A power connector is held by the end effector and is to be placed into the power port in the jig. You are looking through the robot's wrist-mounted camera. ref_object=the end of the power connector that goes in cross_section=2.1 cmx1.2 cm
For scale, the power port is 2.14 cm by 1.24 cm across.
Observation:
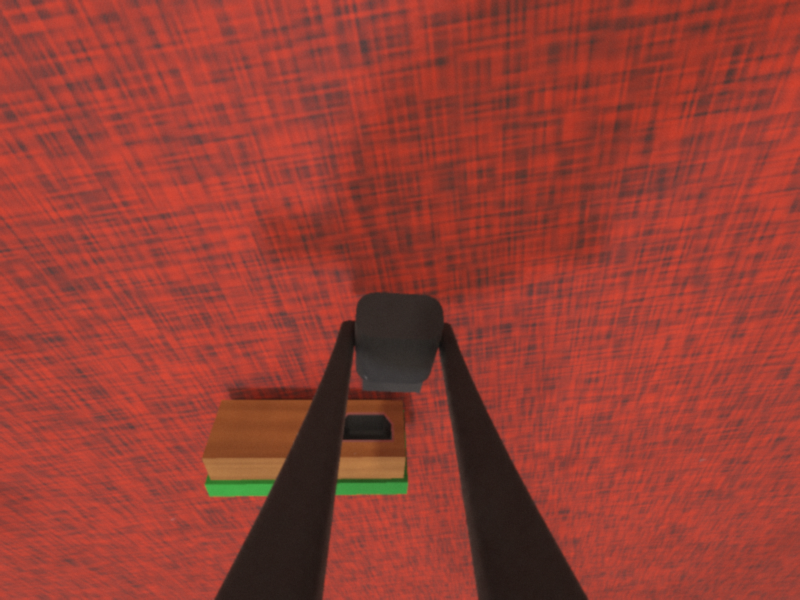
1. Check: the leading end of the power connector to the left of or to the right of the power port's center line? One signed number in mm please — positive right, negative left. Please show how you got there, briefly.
Tip at (391, 376), power port at (365, 426)
Gap along the axis ≈ 30.4 mm
Pushed straight in, it lands at (388, 425)
Its miss has a component of 22.8 px right
Scale that way ≈ 2.42 px/mm
Offset = 22.8 / 2.42 = 9.4 mm
=> 9.4
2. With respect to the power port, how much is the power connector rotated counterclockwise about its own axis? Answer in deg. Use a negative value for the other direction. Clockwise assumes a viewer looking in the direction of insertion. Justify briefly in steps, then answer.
Across its tip, its midline runs from (363, 375) to (419, 378)
Matched to the power port, that would run from (363, 376) to (419, 377)
So it's rolled about 2° clockwise
=> -2
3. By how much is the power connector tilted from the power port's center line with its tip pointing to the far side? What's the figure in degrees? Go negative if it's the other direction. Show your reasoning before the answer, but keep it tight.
If it were straight, the power connector would be seen about 41° from end-on
It's seen about 26° from end-on
Its back end leans 41 - 26 = 15° to the near side, so its tip points to the far side
=> 15
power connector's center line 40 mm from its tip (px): (399, 317)
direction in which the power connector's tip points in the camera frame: [-0.08, 0.58, 0.81]
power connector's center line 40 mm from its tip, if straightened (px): (396, 292)
